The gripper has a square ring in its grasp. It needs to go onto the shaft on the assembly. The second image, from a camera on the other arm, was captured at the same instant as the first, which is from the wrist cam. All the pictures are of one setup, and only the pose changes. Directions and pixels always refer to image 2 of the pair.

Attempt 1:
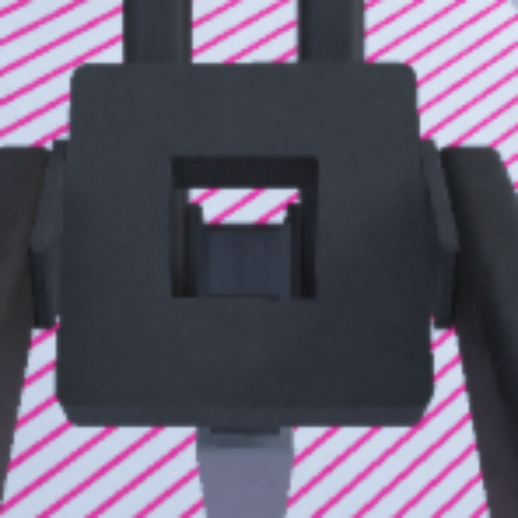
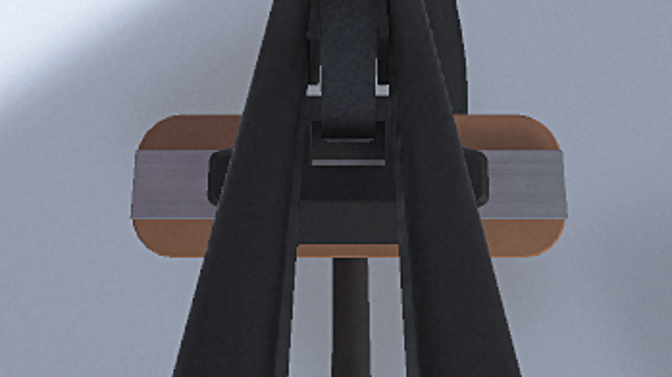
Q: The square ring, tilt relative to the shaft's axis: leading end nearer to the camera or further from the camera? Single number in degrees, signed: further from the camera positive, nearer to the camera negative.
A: 0
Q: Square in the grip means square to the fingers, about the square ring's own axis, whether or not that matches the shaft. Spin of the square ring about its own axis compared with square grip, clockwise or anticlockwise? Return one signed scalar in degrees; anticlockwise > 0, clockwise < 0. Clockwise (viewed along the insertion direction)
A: 0
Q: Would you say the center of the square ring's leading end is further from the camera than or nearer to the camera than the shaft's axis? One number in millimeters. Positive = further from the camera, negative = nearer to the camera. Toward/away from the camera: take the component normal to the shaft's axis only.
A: 0.0
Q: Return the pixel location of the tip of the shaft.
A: (348, 130)

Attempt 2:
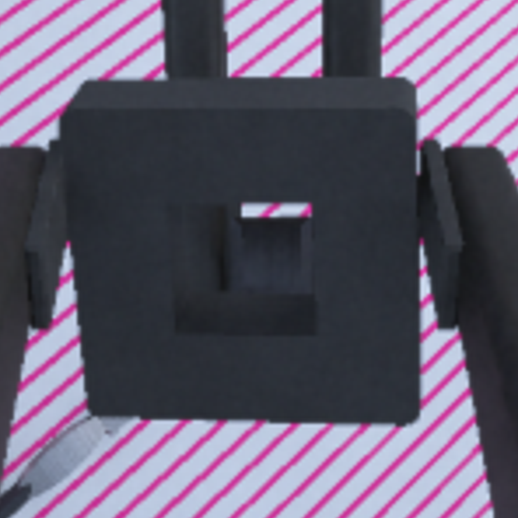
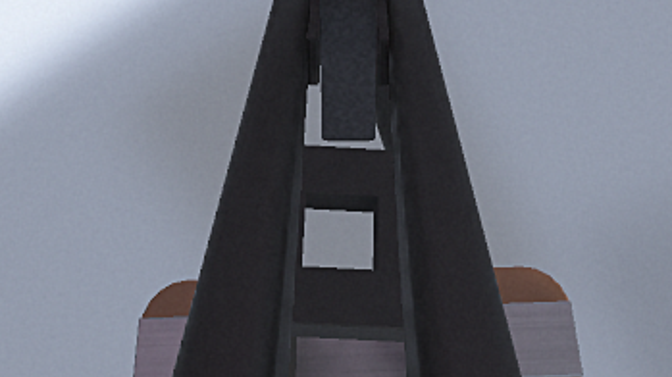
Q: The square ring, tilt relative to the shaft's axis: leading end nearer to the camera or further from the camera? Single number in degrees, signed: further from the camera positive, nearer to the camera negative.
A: -31
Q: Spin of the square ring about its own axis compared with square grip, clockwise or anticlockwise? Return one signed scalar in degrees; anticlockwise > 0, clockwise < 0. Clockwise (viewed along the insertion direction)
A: 3
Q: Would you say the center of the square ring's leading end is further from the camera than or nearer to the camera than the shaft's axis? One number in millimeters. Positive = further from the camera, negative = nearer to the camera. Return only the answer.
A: -1.0
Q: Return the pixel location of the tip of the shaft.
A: (348, 130)

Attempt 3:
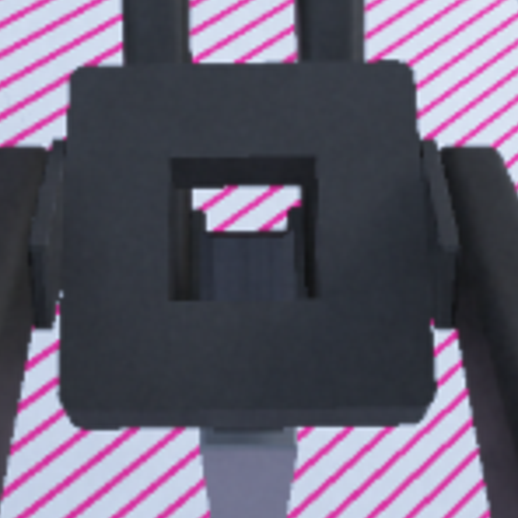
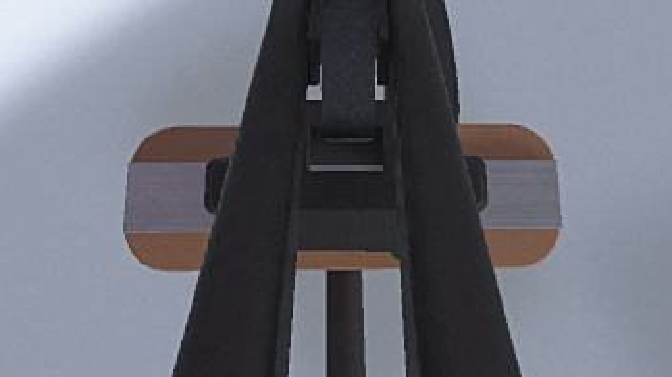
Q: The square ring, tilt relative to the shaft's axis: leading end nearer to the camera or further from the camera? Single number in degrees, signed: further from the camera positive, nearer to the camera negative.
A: 0
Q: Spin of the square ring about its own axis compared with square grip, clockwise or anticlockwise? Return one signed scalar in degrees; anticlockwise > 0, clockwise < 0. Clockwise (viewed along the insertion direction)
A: 1
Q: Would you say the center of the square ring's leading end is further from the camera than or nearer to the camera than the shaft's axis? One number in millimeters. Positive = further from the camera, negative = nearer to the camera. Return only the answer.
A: -0.6
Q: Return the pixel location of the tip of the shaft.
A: (348, 130)

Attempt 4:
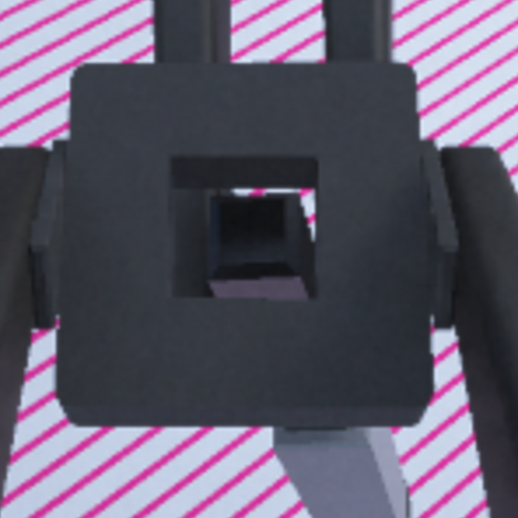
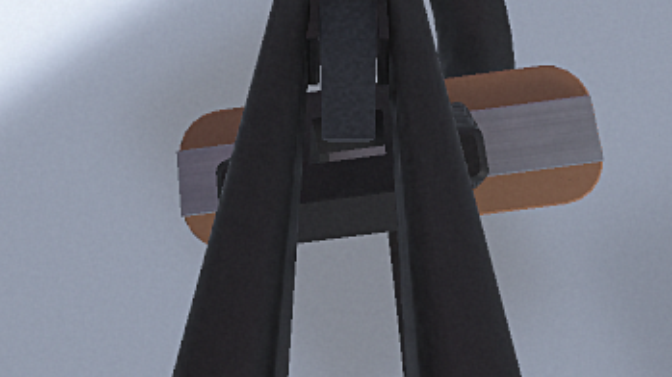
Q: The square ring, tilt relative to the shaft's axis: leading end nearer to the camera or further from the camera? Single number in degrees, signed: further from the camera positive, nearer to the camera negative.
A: -3
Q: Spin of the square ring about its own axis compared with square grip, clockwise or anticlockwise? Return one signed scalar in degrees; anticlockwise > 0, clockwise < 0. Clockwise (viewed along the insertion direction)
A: 0
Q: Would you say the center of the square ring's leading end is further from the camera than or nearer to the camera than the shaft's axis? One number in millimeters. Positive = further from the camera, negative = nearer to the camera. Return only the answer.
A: 3.8
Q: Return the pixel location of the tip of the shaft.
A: (348, 130)

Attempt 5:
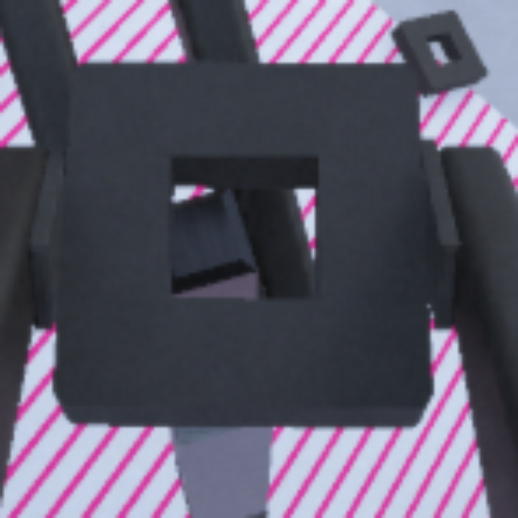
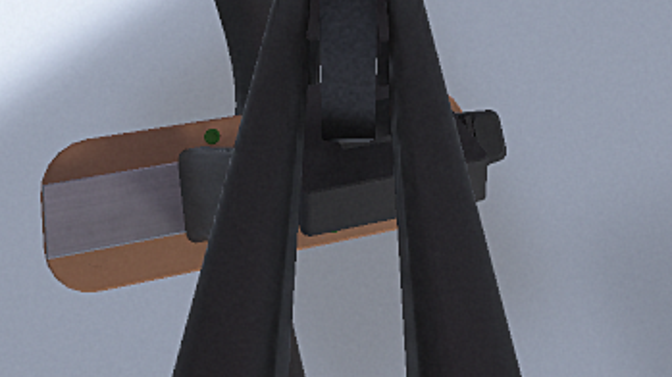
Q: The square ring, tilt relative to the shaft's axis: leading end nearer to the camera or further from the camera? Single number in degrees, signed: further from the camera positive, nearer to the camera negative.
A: 0
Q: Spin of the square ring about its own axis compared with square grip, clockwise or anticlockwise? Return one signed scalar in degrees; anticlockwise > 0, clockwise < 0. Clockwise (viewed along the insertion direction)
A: 0
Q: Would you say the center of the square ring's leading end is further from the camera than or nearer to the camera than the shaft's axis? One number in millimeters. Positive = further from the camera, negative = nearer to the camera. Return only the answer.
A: 3.1
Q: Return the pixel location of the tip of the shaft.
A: (348, 130)
